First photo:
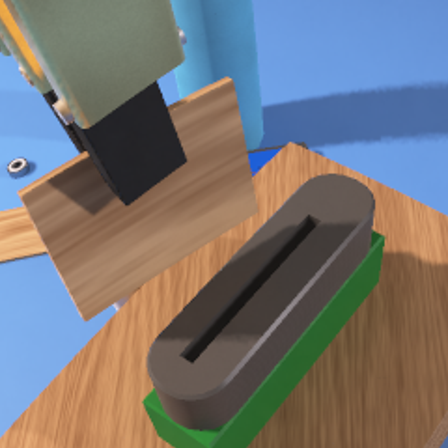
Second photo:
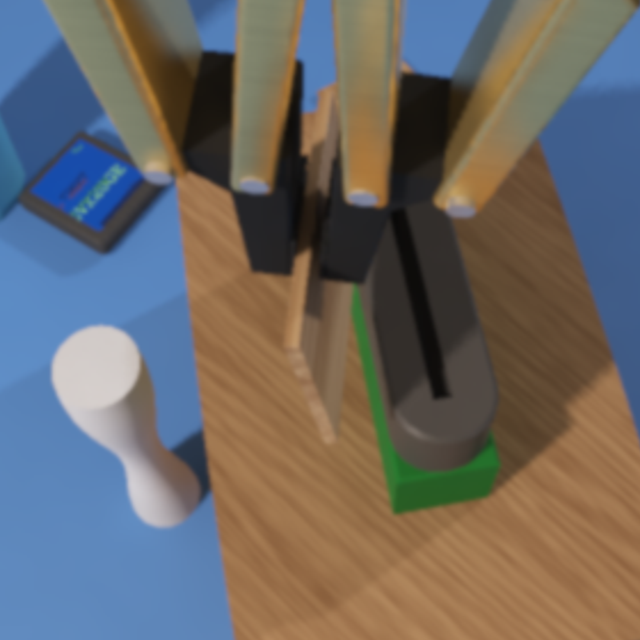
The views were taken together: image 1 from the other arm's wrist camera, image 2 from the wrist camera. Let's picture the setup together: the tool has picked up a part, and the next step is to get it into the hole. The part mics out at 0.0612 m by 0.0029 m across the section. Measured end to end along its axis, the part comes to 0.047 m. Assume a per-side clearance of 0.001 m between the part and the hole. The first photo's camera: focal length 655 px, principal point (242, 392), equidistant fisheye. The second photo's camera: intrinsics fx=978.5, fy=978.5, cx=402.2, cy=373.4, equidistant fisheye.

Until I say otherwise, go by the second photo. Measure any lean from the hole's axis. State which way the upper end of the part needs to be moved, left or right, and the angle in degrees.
Right, 8 degrees
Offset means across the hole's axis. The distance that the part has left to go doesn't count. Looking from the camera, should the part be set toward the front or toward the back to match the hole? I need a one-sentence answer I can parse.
It should be set toward the back.
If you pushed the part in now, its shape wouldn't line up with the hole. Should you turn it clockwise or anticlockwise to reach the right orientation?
Turn it anticlockwise.
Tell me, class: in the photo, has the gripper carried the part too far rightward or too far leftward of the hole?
It has carried it too far leftward.
